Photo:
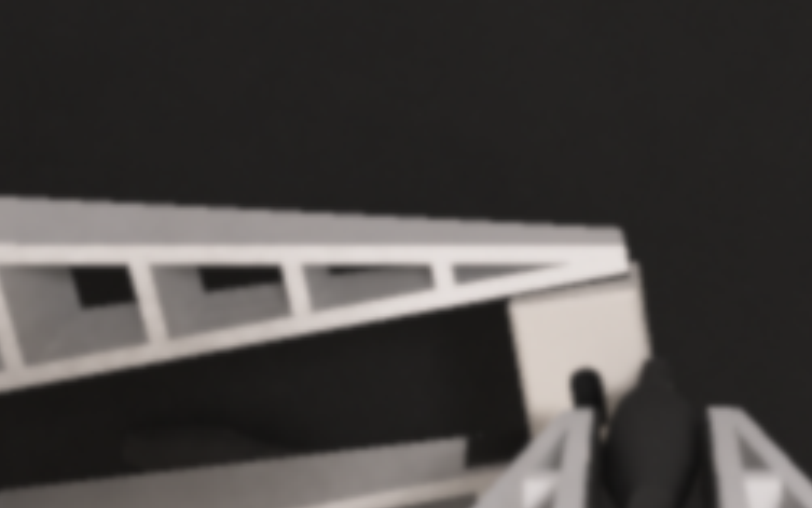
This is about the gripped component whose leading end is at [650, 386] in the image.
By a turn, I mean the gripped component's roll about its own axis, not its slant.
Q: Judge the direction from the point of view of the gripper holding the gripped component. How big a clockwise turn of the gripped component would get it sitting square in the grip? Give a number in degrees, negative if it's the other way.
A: -16.9
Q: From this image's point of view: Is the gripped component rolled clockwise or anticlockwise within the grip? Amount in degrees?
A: clockwise, 16.9°
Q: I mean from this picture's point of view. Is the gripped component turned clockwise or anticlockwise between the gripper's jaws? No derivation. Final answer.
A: clockwise
